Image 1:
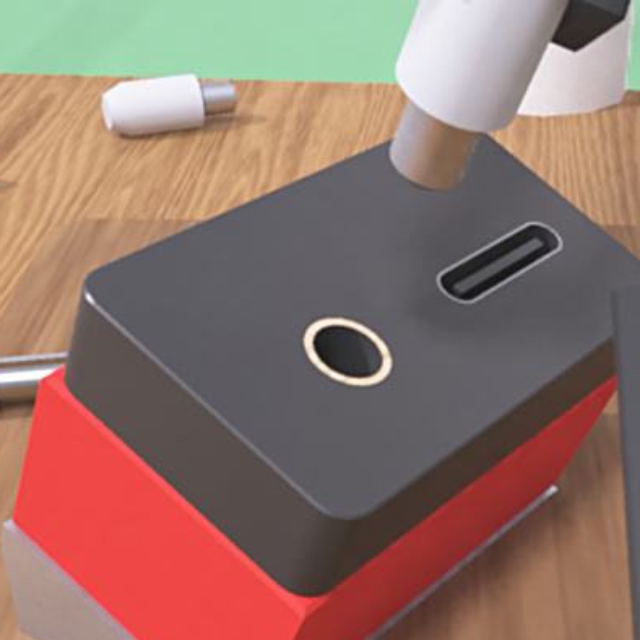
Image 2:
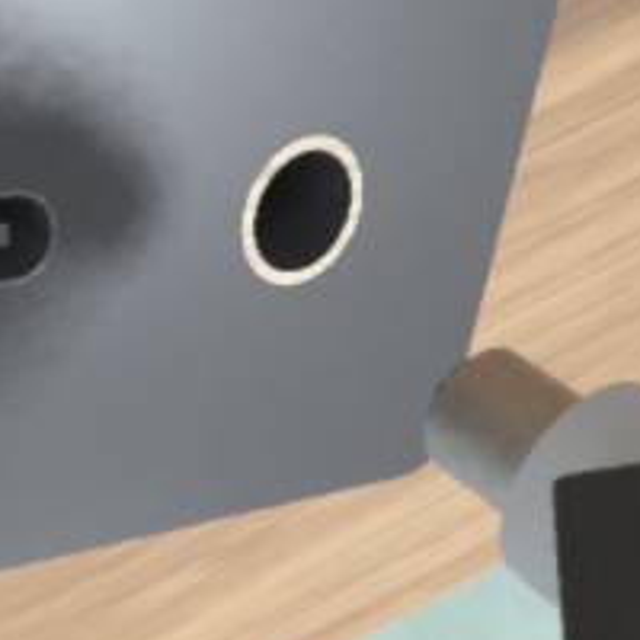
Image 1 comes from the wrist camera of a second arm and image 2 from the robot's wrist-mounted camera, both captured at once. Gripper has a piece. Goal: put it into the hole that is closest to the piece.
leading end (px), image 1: (422, 172)
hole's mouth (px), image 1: (348, 351)
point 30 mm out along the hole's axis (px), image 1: (413, 200)
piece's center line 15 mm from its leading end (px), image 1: (459, 83)
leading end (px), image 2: (463, 400)
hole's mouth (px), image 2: (303, 212)
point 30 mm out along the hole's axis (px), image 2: (521, 353)
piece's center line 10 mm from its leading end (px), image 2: (547, 459)
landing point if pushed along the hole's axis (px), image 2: (247, 251)
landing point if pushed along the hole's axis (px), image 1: (356, 325)
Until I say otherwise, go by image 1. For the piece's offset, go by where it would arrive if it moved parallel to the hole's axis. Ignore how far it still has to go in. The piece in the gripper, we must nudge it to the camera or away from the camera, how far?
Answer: To the camera, 6.8 mm.
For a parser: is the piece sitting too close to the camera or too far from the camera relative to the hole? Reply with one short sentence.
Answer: It is too far from the camera.
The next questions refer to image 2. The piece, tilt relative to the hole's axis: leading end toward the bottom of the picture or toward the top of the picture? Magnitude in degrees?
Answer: 0°
